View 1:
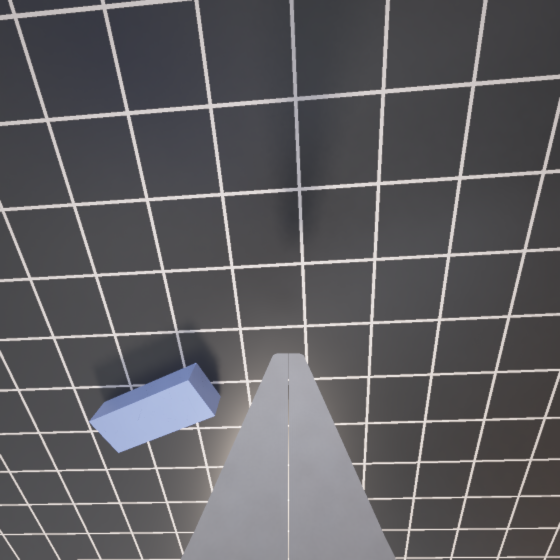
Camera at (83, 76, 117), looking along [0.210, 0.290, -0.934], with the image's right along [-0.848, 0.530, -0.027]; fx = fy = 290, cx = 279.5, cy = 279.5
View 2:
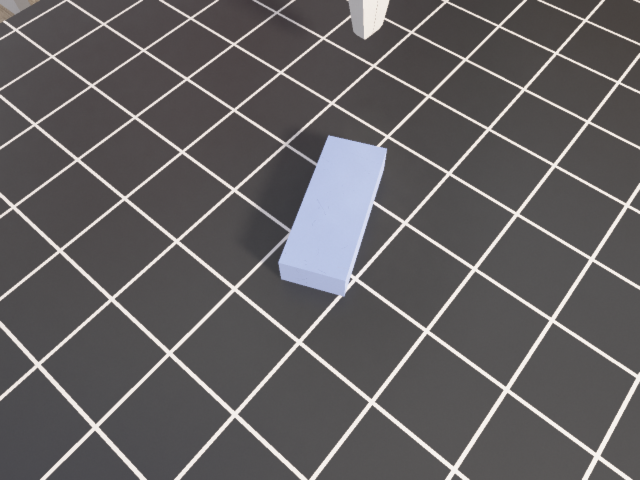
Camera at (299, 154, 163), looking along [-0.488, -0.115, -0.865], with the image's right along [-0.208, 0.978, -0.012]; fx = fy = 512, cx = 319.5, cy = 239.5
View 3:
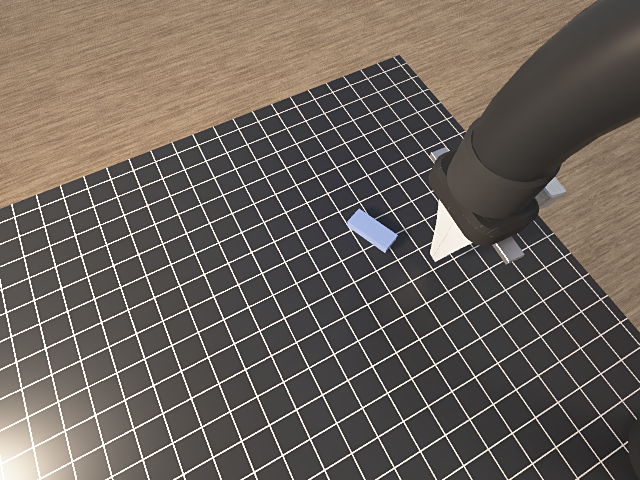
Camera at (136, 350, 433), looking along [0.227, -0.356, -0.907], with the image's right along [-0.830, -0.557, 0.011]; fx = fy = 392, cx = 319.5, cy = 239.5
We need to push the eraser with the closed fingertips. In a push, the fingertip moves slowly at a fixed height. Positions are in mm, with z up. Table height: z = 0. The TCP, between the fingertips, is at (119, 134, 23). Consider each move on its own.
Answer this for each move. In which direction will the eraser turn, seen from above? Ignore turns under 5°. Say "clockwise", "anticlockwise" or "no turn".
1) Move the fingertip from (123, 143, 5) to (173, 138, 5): no turn
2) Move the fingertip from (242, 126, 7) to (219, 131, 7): no turn
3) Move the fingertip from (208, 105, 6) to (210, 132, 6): anticlockwise
